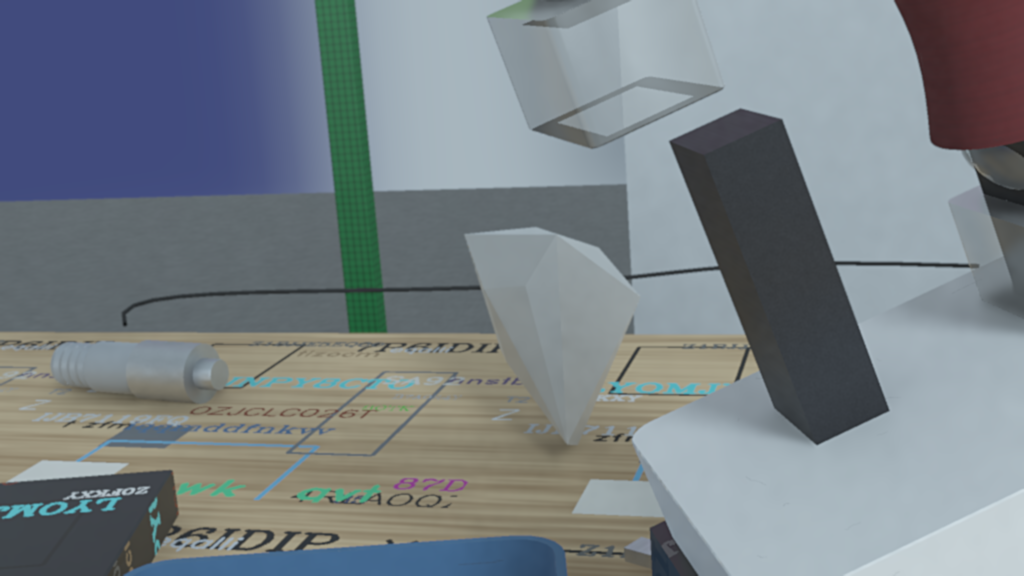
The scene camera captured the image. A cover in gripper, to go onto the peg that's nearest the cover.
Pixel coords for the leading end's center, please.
[622, 110]
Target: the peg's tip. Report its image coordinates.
[722, 130]
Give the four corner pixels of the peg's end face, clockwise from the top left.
[668, 140], [740, 108], [782, 118], [703, 154]
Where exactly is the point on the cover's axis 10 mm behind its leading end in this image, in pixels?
[601, 49]
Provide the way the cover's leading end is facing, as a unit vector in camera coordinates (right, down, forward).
[0.35, 0.88, 0.32]
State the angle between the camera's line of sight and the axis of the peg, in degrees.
78
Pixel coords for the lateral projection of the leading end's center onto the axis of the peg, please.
[701, 73]
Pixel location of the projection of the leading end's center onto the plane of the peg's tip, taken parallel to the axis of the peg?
[645, 166]
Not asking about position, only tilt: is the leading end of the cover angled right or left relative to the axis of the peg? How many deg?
2° left
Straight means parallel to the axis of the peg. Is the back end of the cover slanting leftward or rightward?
It slants rightward.
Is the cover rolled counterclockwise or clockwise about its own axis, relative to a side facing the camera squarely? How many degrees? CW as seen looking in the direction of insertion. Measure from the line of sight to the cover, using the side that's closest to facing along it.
19° counterclockwise
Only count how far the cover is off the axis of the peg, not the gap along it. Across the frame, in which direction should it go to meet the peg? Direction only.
right
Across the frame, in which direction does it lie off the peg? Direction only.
left
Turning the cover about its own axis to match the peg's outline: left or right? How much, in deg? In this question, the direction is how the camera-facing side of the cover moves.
8° left
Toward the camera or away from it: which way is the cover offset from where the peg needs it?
Toward
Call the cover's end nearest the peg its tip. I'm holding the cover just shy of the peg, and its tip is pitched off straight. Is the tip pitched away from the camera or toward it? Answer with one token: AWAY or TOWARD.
AWAY
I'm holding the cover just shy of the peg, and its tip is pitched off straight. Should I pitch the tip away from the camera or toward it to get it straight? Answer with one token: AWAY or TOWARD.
TOWARD
